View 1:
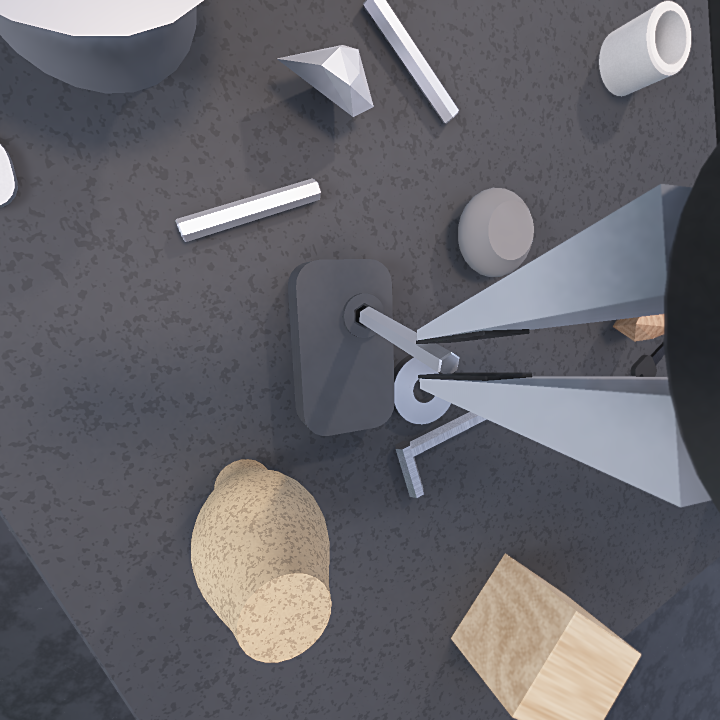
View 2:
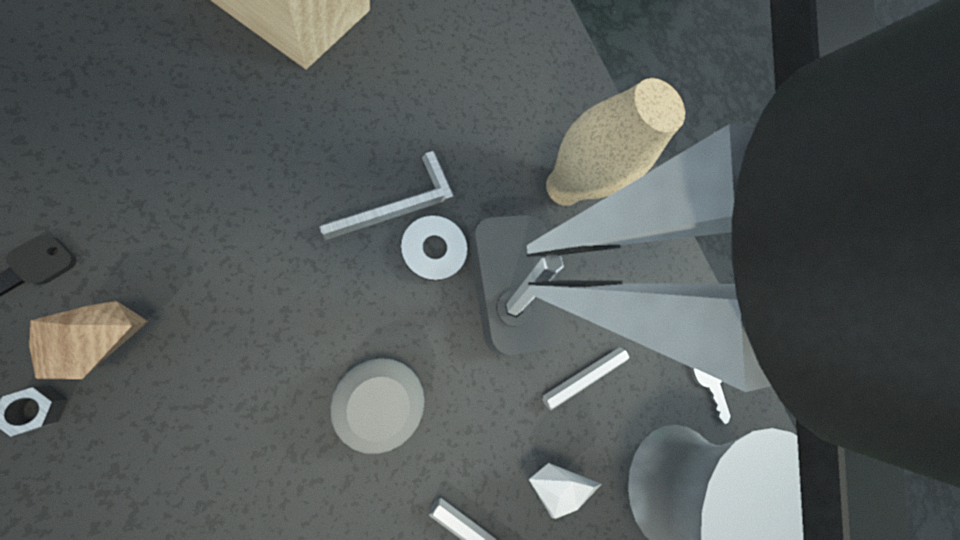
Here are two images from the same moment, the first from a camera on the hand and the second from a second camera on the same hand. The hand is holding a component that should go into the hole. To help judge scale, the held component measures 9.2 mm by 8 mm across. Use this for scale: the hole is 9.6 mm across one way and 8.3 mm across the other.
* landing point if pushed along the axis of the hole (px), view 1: (366, 316)
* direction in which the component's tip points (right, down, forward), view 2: [-0.17, 0.40, 0.90]
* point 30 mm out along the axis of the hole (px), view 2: (537, 301)
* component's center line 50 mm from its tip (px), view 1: (431, 354)
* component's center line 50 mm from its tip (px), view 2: (544, 272)
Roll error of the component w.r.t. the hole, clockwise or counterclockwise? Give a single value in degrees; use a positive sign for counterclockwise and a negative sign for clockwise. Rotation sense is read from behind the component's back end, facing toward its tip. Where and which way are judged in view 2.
-3
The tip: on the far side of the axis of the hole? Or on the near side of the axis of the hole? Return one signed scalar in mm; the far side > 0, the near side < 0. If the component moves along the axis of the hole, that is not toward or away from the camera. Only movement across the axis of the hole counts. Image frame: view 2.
-0.7
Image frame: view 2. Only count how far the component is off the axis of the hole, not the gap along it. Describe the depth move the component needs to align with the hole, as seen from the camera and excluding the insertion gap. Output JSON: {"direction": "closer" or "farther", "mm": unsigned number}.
{"direction": "farther", "mm": 0.7}
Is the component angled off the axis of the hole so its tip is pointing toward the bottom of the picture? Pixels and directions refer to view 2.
yes
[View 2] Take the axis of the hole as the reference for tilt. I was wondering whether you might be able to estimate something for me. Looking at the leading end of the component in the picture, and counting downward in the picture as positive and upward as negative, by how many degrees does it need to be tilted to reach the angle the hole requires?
-13°
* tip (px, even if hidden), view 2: (513, 307)
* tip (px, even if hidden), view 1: (367, 316)
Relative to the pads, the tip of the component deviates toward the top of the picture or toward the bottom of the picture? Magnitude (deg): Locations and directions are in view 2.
down, 22°
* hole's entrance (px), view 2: (514, 308)
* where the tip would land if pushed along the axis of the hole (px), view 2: (513, 307)
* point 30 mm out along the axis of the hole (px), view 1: (395, 320)
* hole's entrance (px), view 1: (364, 315)
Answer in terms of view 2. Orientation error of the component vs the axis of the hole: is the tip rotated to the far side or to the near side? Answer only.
far side
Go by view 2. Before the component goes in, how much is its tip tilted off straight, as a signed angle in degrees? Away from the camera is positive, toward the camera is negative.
+2°
